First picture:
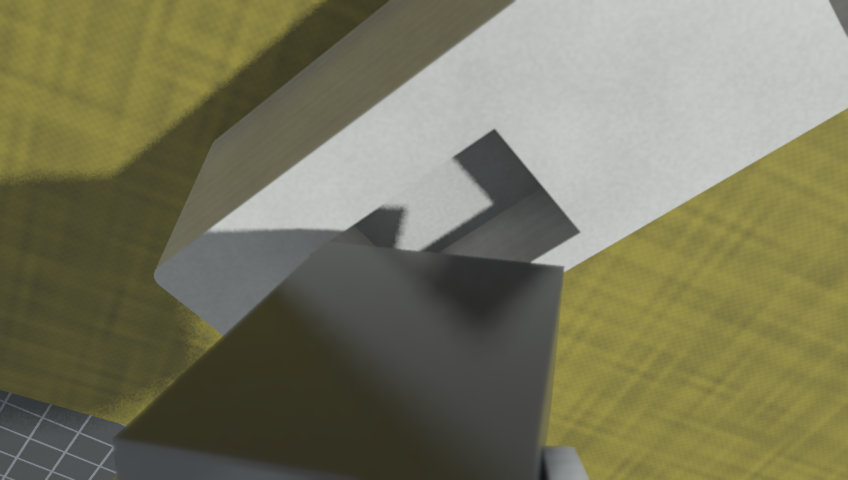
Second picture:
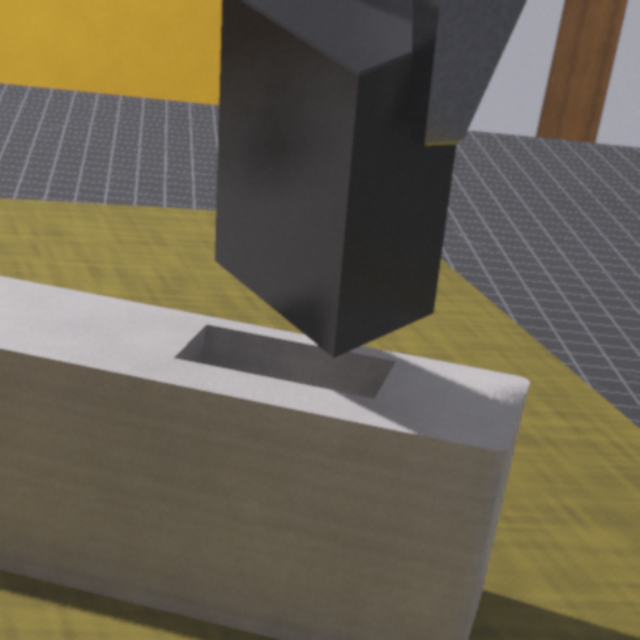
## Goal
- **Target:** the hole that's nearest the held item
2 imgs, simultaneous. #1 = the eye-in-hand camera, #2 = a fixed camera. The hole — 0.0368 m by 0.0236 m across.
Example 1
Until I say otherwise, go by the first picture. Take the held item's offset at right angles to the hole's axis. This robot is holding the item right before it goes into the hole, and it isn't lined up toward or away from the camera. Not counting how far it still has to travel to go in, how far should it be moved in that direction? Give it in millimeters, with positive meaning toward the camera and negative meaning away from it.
+5 mm
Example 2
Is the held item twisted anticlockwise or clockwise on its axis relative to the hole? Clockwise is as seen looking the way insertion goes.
clockwise
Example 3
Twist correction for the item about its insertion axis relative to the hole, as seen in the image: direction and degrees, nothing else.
counterclockwise 38°
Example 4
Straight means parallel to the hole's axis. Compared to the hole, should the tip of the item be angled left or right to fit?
Left.
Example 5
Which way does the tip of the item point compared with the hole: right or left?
Right
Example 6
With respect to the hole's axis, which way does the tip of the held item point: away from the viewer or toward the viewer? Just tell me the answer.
away
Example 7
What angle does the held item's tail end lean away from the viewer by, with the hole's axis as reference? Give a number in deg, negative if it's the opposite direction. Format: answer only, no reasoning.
-18
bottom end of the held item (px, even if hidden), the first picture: (439, 322)
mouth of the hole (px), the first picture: (444, 243)
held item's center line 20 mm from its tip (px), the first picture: (408, 385)
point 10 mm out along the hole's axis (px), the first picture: (445, 282)
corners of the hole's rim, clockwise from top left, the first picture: (309, 254), (494, 128), (581, 232), (402, 338)
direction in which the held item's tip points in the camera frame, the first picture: [0.21, -0.30, 0.93]
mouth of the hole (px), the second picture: (286, 359)
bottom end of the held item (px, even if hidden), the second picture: (321, 288)
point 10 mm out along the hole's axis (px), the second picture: (294, 307)
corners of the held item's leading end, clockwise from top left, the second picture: (217, 262), (309, 224), (430, 315), (333, 358)
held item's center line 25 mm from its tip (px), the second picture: (330, 171)
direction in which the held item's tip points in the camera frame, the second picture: [0.08, 0.72, 0.69]
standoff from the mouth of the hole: 1.4 cm
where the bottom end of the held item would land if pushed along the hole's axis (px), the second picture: (309, 358)
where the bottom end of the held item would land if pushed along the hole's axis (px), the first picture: (437, 266)
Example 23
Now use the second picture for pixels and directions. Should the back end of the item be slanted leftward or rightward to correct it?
It should be slanted rightward.
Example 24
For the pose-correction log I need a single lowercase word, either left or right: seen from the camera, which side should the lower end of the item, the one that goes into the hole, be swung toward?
left
